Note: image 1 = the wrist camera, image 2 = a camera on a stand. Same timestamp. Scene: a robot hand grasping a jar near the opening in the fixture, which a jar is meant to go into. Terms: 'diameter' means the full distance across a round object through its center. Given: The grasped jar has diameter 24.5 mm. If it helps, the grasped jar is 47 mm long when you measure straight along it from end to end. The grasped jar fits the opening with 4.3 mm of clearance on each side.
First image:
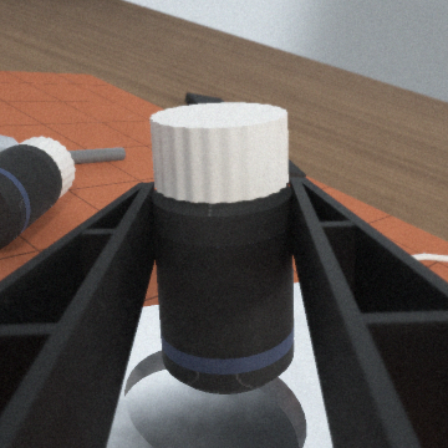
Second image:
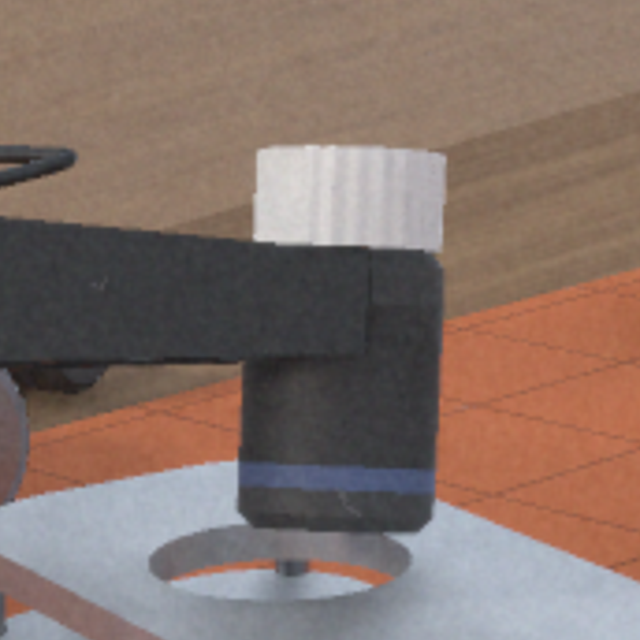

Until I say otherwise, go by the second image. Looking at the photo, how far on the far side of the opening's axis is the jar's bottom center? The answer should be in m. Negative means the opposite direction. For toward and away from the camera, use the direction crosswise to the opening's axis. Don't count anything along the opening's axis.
-0.0017
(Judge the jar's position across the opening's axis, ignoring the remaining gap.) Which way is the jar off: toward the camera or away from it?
Toward the camera, 1.7 mm.
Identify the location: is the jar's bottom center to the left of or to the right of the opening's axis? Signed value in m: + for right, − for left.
0.0069
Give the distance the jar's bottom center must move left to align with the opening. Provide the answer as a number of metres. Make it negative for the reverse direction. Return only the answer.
0.0069
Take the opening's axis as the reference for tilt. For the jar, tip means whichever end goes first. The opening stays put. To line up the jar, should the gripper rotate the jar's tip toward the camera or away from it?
Rotate the tip 16° away from the camera.
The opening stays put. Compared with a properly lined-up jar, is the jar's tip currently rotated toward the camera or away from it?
The tip is rotated 16° toward the camera.
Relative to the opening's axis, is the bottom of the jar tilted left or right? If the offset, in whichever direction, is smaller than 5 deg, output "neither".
neither
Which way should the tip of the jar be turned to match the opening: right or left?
Right
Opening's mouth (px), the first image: x=217, y=402
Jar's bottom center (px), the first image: x=228, y=360
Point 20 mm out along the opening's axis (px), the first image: x=244, y=305
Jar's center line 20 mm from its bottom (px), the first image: x=224, y=261
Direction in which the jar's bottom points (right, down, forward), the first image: [0.03, 0.97, 0.23]
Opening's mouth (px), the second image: x=279, y=559
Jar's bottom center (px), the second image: x=334, y=530
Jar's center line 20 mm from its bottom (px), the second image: x=341, y=370
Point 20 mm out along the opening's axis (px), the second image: x=276, y=406
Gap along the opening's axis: 0.0043 m
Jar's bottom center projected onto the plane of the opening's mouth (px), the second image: x=334, y=562
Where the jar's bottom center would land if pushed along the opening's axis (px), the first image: x=223, y=379
